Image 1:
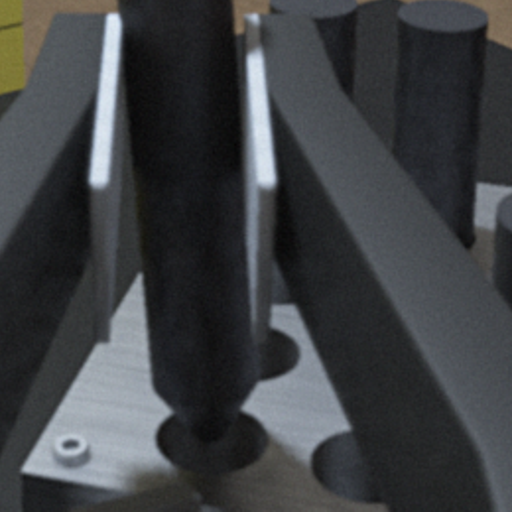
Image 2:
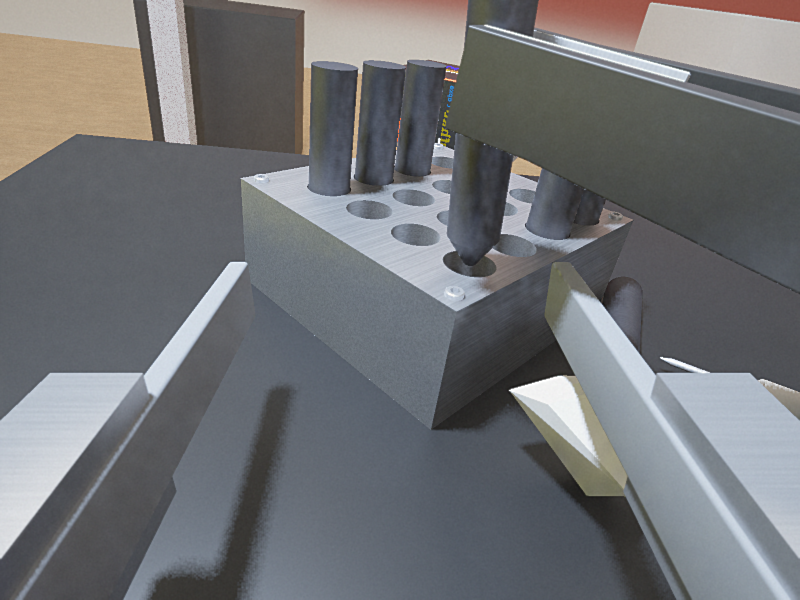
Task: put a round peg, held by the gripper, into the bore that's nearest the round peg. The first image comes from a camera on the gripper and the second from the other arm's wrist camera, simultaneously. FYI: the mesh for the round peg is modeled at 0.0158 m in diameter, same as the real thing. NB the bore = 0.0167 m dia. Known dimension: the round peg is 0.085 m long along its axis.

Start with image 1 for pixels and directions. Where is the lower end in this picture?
(210, 436)
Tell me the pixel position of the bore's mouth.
(211, 437)
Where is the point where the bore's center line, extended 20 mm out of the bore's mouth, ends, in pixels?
(213, 317)
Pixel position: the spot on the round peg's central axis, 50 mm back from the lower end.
(184, 115)
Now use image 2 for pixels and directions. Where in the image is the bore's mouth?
(469, 263)
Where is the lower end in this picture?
(469, 262)
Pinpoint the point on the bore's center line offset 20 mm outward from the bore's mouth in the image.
(483, 202)
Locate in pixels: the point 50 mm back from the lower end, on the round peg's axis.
(491, 90)
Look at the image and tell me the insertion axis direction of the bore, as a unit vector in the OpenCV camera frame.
[-0.12, 0.83, 0.54]
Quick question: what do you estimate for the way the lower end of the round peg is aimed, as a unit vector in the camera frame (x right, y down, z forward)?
[-0.03, 0.81, 0.58]
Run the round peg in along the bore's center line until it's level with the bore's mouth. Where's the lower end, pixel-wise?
(469, 263)
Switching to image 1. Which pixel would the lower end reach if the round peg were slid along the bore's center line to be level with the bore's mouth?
(210, 438)
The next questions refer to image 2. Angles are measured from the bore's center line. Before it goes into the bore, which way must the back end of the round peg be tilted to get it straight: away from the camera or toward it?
The back end must be tilted 3° away from the camera.
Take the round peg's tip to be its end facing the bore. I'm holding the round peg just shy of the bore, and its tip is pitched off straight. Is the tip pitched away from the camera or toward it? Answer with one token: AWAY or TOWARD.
AWAY
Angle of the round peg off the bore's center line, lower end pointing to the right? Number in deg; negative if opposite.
+5
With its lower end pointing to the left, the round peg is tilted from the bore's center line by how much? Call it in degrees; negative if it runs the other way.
-5
